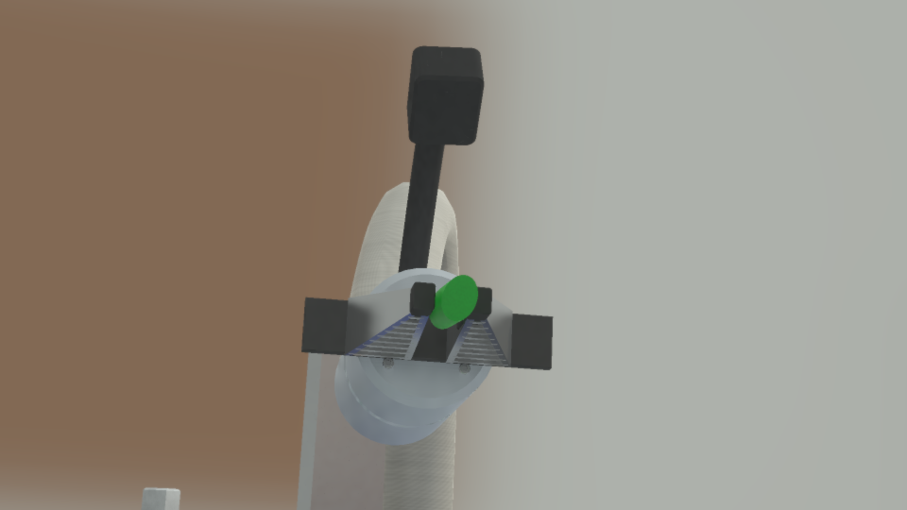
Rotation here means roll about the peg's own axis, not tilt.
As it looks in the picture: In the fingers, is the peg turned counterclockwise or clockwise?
clockwise

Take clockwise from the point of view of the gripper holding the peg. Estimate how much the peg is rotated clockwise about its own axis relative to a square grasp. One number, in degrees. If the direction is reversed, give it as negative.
-17

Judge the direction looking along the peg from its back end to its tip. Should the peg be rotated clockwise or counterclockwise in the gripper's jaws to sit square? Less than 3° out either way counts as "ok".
clockwise

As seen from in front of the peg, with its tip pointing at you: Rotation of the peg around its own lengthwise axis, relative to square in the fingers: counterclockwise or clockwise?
clockwise
